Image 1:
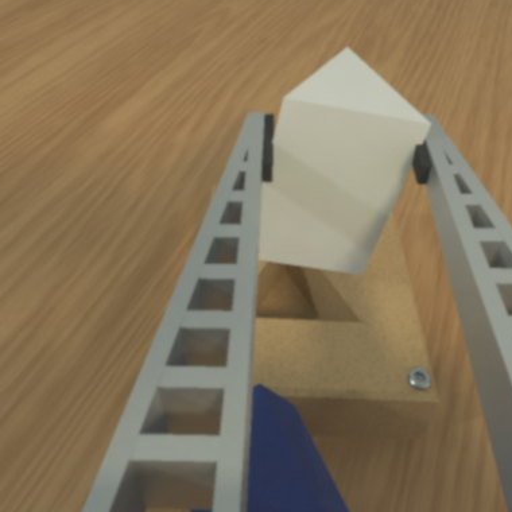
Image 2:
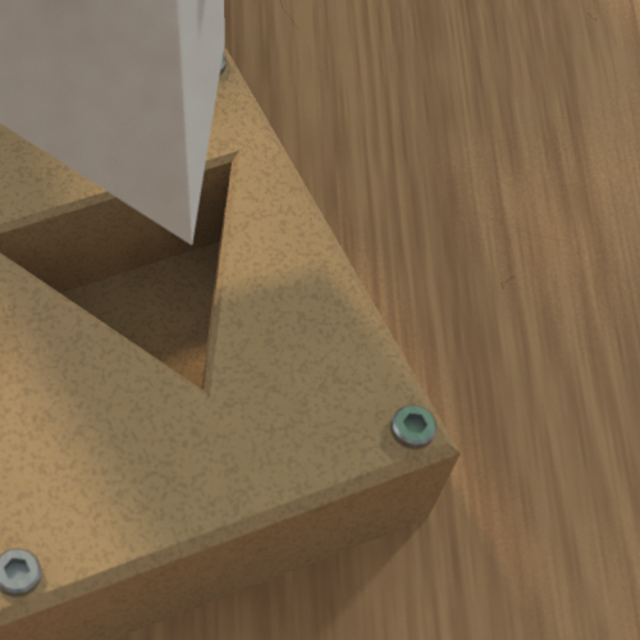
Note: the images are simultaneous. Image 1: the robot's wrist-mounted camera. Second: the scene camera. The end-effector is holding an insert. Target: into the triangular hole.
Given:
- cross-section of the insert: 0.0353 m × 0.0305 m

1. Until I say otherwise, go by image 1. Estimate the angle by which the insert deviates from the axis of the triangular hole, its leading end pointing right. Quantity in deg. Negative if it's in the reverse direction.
-6

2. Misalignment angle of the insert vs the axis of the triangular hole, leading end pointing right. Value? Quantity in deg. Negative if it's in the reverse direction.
-6

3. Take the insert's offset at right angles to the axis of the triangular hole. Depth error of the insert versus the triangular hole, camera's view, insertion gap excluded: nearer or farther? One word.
nearer

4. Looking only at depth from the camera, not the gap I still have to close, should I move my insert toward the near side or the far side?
Toward the far side.

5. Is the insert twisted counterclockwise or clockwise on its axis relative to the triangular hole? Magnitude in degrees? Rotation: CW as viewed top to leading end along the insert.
clockwise, 1 degree
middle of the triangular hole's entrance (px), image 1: (293, 284)
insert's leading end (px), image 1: (302, 239)
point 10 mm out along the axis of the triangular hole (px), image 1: (296, 265)
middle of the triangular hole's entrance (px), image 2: (139, 256)
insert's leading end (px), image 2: (137, 133)
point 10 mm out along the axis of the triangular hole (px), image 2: (141, 218)
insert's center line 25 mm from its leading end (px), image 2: (124, 13)
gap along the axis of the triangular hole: 26.1 mm
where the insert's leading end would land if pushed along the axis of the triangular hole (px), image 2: (131, 240)
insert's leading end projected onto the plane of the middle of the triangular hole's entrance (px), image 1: (293, 293)

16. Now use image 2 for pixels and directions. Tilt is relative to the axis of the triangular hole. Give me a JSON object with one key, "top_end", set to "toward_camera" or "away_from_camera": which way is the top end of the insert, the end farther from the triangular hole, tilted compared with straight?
{"top_end": "toward_camera"}

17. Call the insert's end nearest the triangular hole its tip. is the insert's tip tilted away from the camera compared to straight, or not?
yes

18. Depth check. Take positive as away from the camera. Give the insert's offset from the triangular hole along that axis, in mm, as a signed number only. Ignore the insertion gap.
+3.0
